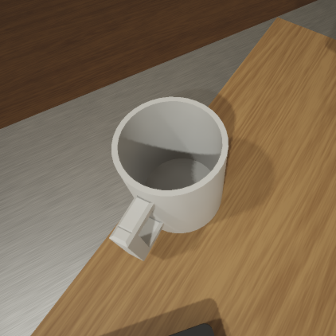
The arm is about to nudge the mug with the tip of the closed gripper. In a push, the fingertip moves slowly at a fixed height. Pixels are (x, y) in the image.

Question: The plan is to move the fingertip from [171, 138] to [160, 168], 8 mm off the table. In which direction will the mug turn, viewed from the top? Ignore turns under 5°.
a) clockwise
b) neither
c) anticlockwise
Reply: c
